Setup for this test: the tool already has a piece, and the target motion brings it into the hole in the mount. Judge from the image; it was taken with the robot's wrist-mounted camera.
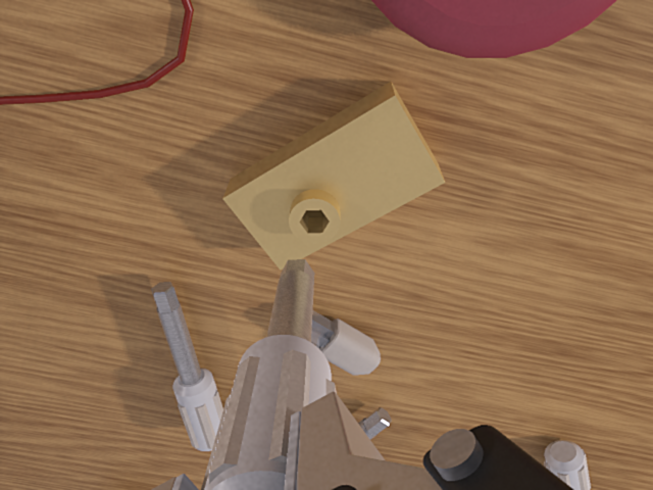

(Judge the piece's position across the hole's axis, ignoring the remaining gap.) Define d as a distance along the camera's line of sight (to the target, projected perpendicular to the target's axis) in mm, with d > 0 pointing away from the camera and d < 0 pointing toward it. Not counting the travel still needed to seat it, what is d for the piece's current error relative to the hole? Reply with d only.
-5.6

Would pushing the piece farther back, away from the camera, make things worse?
No

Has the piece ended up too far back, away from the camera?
No

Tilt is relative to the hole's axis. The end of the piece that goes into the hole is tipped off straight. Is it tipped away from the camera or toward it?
away

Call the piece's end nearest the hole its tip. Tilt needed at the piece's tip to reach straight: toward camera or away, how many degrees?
Toward, 12°

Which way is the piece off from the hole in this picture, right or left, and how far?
Left, 3.9 mm

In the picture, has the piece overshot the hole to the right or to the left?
It has overshot to the left.

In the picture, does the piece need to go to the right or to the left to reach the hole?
It needs to go to the right.
